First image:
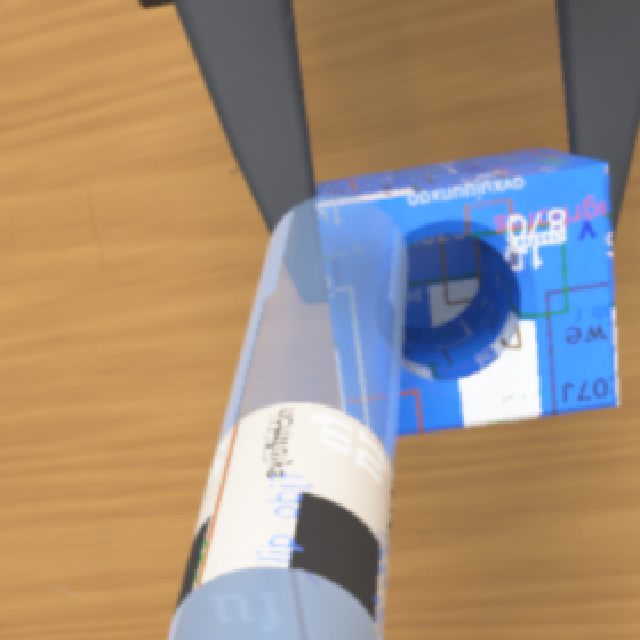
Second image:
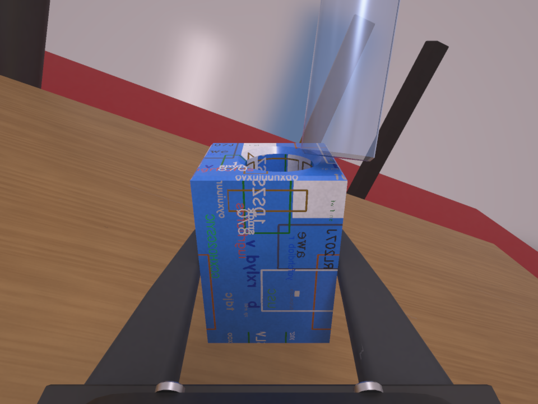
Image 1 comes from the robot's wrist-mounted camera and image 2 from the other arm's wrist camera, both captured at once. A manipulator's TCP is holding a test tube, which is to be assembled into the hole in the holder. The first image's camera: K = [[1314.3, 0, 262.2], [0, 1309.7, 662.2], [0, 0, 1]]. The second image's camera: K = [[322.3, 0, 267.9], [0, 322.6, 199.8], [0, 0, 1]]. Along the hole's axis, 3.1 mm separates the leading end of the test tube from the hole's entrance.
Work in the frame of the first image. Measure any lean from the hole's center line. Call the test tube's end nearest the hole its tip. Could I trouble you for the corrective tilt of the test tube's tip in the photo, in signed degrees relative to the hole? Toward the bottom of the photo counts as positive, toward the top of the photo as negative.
+18°

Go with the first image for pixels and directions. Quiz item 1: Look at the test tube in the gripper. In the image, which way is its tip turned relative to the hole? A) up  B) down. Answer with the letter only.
A

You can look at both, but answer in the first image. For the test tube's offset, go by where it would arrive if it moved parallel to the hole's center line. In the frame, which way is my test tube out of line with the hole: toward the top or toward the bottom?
top

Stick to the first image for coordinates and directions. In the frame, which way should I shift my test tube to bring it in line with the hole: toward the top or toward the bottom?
bottom

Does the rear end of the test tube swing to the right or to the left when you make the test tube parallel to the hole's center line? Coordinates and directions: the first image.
right
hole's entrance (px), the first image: [449, 310]
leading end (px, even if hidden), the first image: [337, 260]
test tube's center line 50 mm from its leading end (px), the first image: [307, 451]
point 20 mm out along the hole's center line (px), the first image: [464, 333]
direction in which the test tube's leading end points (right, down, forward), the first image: [0.11, -0.66, 0.74]
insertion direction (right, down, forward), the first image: [0.04, -0.40, 0.92]
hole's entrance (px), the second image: [279, 157]
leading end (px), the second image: [336, 157]
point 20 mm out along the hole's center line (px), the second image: [280, 88]
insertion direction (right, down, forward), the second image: [0.00, 0.91, 0.42]
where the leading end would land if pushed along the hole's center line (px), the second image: [335, 168]
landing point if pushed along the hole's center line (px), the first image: [337, 257]
